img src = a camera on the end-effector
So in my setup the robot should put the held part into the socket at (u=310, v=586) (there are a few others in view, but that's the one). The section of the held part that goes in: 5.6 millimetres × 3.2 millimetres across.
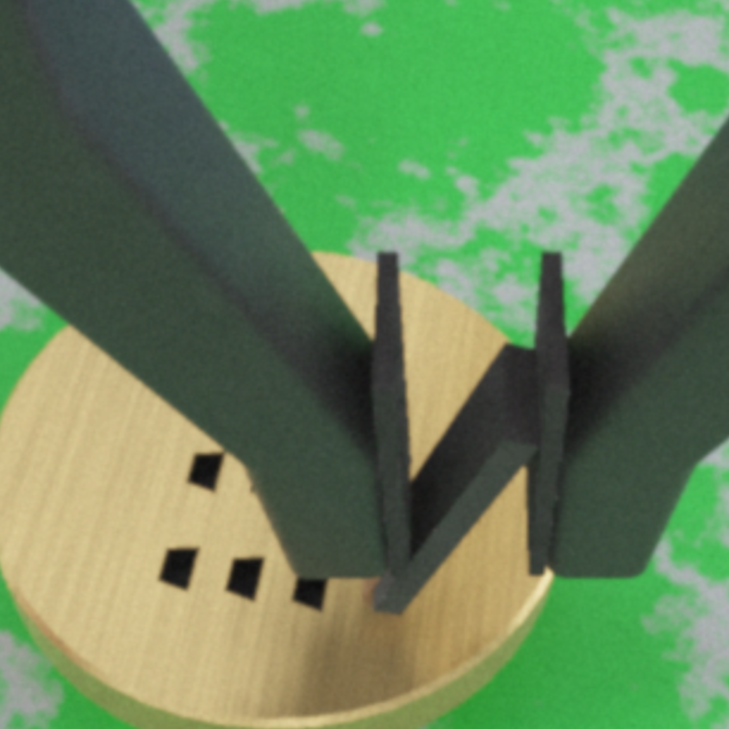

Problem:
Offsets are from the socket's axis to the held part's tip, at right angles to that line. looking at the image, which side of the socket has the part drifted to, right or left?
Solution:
right
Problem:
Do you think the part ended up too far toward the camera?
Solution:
Yes
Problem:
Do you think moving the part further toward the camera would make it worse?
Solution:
Yes
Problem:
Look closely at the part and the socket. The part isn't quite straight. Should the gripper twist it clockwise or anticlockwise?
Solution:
clockwise
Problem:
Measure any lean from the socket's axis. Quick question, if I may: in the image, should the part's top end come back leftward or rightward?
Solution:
It should come back 14° leftward.
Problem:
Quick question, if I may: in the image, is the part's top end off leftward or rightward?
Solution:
It is off 14° rightward.
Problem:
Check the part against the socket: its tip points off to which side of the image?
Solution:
Left
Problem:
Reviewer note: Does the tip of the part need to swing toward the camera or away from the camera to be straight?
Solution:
The tip needs to swing 6° toward the camera.
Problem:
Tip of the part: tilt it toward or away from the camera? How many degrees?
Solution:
Toward, 6°
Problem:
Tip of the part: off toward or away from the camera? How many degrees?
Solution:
Away, 6°
